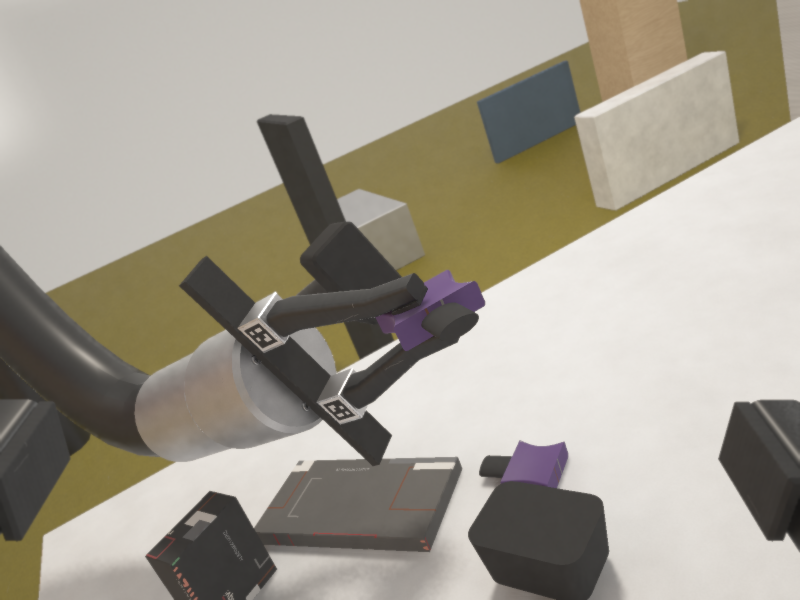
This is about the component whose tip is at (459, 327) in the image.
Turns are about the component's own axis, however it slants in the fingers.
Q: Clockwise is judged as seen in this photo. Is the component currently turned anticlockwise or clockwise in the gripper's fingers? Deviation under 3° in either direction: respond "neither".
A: clockwise
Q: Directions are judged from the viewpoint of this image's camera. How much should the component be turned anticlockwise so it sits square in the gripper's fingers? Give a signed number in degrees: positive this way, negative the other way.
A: +16
